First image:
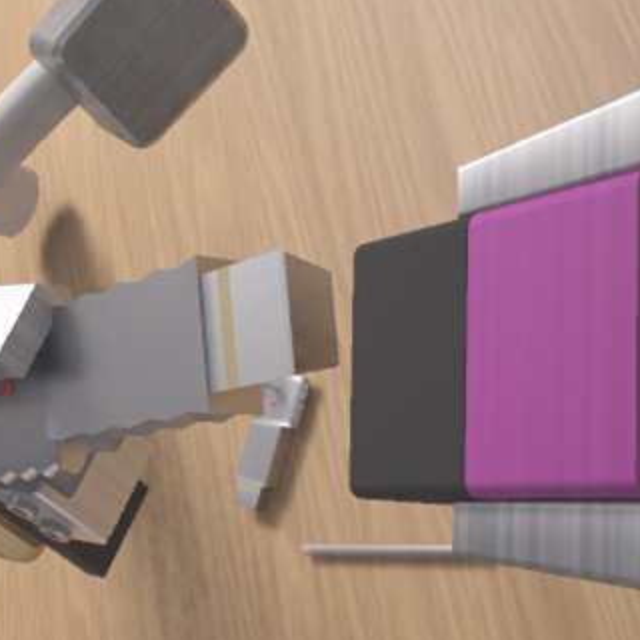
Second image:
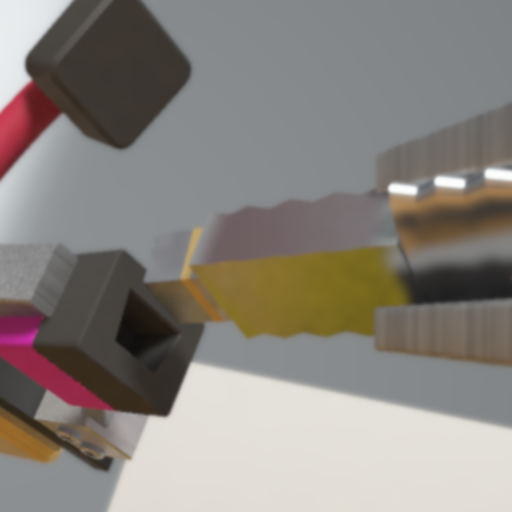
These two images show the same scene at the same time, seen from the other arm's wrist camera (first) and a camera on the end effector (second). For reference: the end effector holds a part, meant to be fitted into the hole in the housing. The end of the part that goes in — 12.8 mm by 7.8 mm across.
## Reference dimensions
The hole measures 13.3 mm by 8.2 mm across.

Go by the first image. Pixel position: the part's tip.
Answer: (312, 314)
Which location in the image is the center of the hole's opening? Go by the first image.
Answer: (413, 380)
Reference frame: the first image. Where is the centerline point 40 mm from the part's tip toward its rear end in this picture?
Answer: (46, 384)
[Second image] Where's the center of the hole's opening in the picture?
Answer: (146, 335)
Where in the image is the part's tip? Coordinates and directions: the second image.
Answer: (168, 282)
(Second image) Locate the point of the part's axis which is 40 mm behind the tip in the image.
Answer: (468, 256)
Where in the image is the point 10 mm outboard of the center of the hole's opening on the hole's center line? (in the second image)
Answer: (196, 336)
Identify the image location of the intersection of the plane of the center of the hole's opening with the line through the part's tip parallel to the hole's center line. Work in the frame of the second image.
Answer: (132, 284)
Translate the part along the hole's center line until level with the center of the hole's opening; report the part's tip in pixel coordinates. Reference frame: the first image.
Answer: (378, 301)
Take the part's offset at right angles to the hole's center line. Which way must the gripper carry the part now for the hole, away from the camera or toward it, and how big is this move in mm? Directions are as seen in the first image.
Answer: Away from the camera, 3.5 mm.
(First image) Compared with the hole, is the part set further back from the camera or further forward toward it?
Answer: Further forward
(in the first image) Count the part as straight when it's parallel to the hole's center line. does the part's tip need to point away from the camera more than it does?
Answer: no
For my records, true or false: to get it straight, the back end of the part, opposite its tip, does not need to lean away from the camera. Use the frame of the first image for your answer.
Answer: False
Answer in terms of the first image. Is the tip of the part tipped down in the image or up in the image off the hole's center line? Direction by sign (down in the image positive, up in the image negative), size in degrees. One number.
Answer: -3
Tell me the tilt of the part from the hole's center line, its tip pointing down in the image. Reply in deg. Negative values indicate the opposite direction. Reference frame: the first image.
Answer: -3
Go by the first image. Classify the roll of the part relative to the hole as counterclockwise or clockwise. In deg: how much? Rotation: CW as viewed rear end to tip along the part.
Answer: clockwise, 4°
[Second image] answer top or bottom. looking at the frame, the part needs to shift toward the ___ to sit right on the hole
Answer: bottom
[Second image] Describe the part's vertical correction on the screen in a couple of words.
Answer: Move it down
